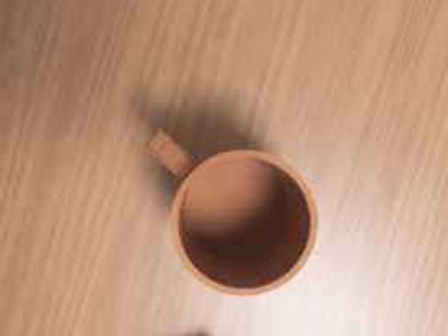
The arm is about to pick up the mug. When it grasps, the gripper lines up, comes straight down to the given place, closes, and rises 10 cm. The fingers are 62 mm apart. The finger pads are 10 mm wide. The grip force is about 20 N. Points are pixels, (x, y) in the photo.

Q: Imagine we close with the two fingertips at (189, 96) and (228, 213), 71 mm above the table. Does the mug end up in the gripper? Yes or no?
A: Yes
